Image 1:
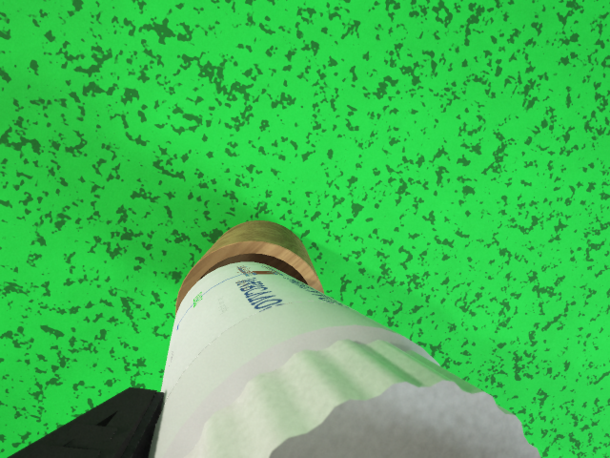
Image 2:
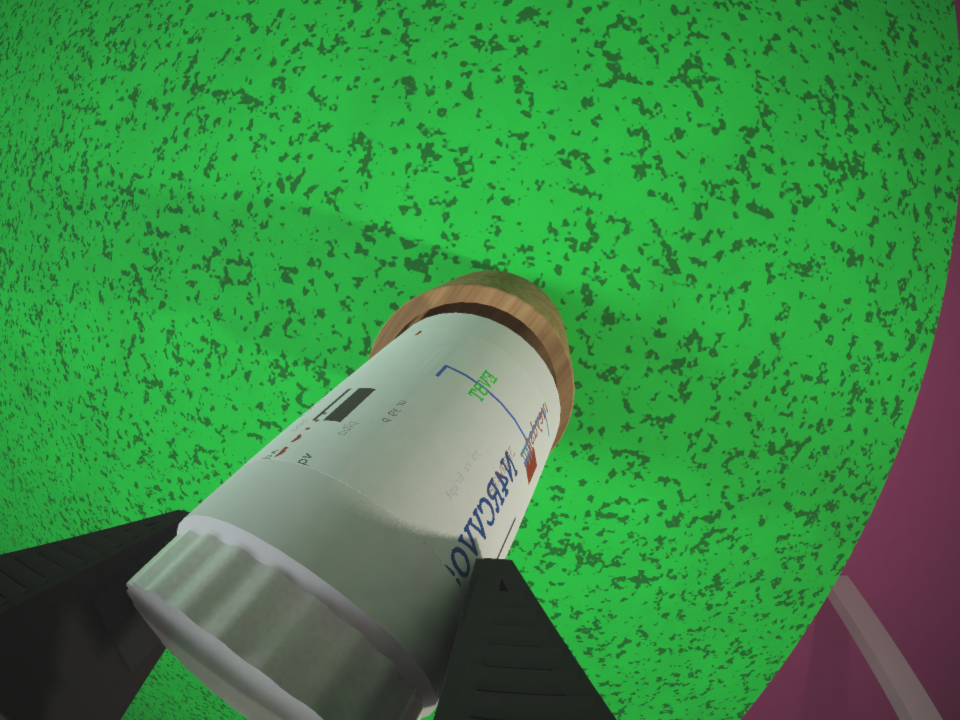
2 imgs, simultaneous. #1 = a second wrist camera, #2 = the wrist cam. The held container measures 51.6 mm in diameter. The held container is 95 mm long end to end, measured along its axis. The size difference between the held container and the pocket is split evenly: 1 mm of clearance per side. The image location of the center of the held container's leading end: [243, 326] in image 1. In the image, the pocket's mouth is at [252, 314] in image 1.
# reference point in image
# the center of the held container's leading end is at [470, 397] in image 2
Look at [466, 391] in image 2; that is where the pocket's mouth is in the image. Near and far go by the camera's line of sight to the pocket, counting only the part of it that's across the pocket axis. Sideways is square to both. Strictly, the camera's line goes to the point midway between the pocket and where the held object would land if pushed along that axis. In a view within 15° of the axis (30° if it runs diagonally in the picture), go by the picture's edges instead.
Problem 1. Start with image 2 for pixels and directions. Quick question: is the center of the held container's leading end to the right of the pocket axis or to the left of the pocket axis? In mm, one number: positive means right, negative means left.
1.8

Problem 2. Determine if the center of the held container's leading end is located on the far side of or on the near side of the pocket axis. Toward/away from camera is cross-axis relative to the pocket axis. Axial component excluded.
near side

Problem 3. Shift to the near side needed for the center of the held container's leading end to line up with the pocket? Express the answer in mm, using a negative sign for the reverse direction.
-2.3

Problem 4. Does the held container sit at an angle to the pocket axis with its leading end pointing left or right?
right

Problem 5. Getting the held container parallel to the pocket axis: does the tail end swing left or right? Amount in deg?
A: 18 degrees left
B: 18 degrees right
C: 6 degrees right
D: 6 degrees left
C

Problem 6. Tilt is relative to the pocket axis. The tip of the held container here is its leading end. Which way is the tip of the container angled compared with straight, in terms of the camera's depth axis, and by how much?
Toward the camera, 16°

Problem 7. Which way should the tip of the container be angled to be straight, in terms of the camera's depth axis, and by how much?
Away from the camera, 16°
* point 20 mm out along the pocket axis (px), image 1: [248, 339]
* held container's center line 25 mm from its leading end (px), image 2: [433, 448]
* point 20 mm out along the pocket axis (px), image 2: [454, 415]
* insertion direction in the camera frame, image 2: [0.14, -0.25, 0.96]
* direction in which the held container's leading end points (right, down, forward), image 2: [0.34, -0.42, 0.84]
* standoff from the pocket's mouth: 9.0 mm
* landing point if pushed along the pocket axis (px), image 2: [475, 387]
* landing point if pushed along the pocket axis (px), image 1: [246, 316]

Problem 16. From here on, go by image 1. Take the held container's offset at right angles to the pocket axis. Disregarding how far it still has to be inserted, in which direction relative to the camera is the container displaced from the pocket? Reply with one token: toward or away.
away

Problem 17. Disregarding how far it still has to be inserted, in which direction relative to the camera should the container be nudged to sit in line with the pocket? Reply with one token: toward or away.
toward

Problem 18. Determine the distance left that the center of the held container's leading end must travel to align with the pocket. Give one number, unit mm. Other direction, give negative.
-2.7

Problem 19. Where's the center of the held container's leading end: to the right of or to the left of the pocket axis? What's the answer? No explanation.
left

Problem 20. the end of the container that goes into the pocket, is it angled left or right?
left

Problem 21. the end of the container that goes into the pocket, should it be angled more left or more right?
right
